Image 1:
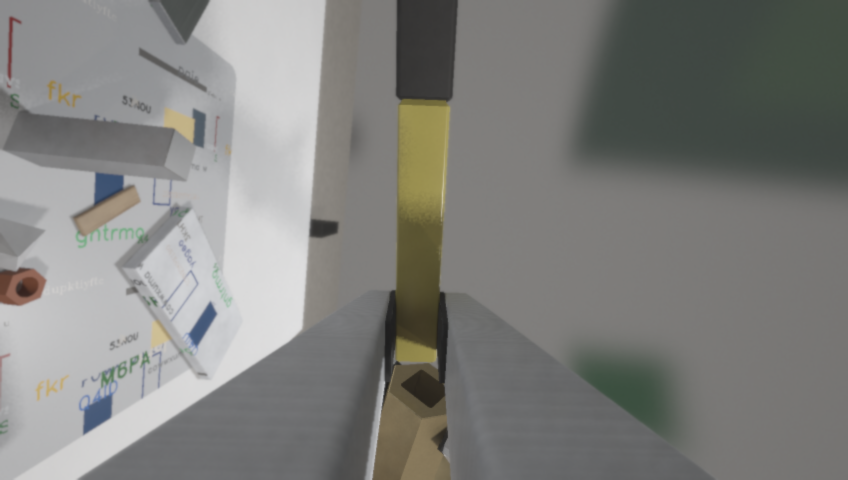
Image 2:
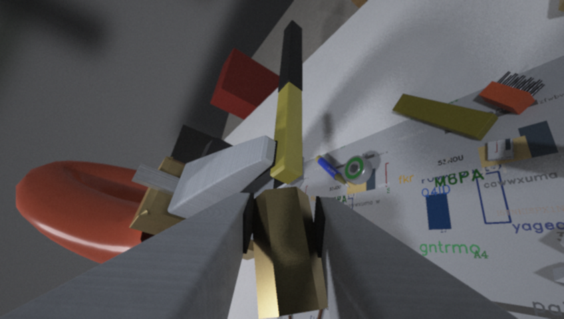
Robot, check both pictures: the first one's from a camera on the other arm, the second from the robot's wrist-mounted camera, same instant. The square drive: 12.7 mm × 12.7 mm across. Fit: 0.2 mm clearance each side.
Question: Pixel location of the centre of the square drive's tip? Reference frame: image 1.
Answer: [415, 352]
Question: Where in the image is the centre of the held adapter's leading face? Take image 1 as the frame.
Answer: [425, 387]
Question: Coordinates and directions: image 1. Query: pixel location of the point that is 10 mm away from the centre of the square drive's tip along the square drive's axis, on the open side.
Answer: [414, 377]
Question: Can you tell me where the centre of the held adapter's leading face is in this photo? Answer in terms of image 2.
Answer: [279, 198]
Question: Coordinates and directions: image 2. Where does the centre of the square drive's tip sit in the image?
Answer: [286, 176]
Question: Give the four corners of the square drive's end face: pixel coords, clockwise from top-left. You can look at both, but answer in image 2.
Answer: [272, 177], [284, 168], [300, 176], [287, 184]
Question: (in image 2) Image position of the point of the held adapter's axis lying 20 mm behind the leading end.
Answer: [285, 241]
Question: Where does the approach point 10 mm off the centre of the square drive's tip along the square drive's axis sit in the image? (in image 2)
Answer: [285, 193]
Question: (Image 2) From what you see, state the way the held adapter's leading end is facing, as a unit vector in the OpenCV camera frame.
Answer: [-0.14, -0.85, 0.51]
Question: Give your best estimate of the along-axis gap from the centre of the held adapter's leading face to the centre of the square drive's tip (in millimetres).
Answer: 14.5
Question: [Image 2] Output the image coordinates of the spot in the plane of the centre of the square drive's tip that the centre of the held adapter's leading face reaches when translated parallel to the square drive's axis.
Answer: [281, 173]
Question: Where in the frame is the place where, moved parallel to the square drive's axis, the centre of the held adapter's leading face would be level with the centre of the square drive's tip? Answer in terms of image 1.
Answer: [427, 351]
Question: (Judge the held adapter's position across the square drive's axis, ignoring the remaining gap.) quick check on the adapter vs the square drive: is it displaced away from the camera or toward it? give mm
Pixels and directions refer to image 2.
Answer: toward the camera, 2.7 mm
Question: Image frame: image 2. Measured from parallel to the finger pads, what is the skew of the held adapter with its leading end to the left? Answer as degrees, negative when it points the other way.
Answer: +11
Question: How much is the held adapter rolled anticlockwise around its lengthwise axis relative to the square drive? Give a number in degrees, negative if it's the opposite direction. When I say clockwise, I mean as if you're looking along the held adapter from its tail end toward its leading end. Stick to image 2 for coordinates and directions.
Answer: +35
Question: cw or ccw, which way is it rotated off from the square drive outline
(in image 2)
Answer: ccw
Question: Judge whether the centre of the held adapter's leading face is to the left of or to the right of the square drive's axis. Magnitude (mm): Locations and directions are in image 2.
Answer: 2.7 mm left
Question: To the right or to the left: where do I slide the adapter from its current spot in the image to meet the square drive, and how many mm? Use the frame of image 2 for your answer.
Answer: To the right, 2.7 mm
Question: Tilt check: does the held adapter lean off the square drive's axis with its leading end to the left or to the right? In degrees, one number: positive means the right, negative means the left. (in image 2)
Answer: -11
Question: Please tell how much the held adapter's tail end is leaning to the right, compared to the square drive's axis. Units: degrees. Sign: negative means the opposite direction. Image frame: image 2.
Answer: +11
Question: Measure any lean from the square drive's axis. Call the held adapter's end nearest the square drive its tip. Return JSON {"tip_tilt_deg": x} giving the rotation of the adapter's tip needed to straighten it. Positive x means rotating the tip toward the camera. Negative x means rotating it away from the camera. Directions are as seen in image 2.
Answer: {"tip_tilt_deg": -8}
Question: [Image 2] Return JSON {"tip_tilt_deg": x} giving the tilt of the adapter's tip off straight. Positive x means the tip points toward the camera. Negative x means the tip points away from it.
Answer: {"tip_tilt_deg": 8}
